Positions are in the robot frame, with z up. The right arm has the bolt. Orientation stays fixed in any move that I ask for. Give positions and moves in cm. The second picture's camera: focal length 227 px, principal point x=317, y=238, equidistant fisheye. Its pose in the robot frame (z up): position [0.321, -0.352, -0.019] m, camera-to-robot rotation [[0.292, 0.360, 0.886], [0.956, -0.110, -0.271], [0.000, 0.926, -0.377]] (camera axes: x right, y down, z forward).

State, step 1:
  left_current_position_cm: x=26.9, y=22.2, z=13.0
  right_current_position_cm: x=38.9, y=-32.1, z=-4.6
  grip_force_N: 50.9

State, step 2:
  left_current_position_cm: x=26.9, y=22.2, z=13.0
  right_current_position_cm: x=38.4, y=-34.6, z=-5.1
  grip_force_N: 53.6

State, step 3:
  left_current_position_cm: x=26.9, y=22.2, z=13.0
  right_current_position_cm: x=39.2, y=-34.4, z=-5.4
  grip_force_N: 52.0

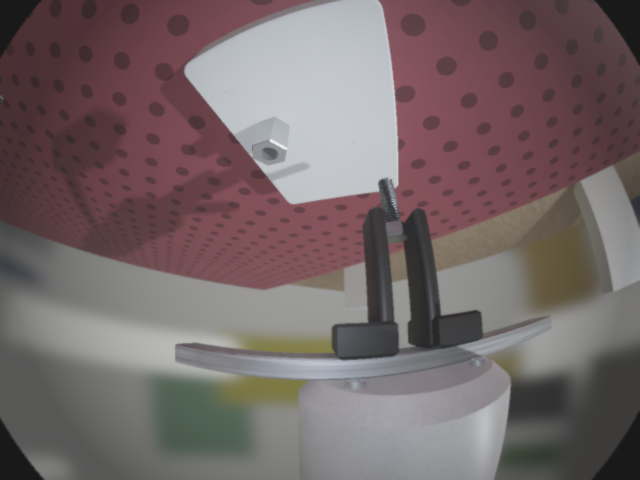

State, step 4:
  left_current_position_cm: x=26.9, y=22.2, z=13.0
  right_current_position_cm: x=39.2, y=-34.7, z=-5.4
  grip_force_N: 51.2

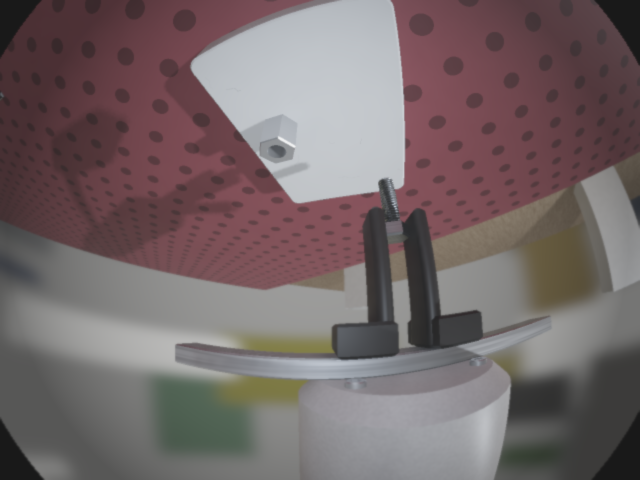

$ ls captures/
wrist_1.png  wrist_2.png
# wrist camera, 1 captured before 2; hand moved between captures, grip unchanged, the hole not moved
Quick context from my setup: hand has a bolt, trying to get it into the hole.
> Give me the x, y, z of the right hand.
x=39.2, y=-34.7, z=-5.4
